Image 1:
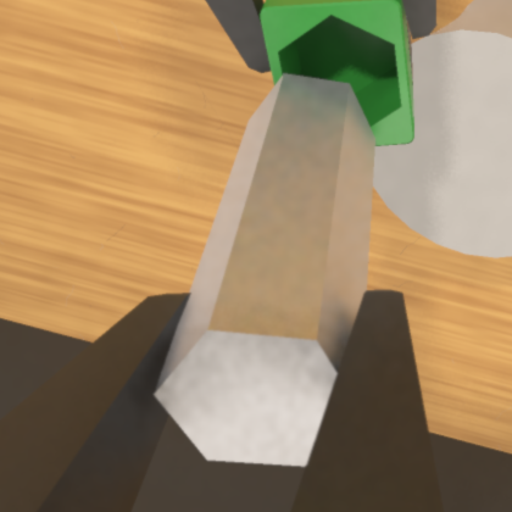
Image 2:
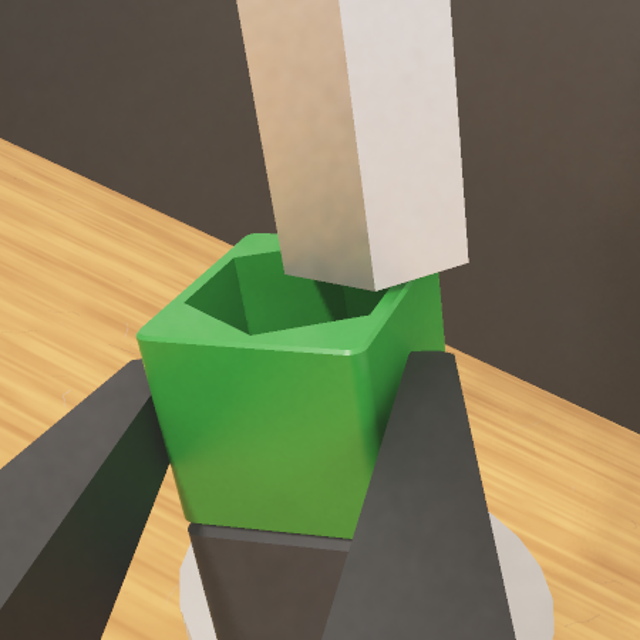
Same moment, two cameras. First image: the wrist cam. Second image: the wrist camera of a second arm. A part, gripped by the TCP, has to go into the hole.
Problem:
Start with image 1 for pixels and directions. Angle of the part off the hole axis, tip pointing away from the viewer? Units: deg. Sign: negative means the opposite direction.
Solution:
+0.4
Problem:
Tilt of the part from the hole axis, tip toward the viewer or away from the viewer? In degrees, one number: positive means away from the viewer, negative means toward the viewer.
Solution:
+0.4
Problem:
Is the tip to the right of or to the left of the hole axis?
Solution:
left
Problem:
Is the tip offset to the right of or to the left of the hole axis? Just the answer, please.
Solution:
left
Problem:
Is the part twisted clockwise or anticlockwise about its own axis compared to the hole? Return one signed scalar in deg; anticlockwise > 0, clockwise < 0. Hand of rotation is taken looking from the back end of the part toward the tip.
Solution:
+16.6
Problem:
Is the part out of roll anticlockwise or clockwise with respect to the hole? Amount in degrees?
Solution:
anticlockwise, 16.6 deg
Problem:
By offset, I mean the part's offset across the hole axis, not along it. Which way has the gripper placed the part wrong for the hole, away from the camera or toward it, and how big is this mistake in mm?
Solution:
Away from the camera, 10.8 mm.
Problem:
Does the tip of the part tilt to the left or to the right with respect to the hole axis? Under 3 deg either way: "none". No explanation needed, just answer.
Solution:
none
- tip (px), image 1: [313, 129]
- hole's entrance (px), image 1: [341, 80]
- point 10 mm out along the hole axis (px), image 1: [338, 101]
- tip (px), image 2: [379, 247]
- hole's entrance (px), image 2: [297, 284]
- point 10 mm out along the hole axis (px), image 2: [283, 201]
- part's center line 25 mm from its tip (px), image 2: [353, 32]
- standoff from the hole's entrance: 0.0011 m
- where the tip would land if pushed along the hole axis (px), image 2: [380, 255]
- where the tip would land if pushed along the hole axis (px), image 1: [313, 127]
